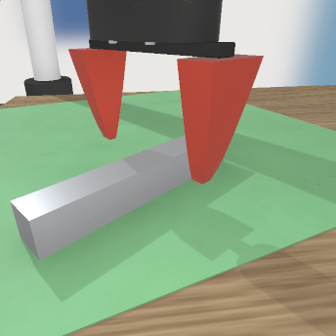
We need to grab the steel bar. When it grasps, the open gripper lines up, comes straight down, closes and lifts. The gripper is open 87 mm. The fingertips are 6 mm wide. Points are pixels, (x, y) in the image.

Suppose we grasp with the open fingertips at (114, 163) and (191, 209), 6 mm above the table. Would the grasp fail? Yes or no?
No
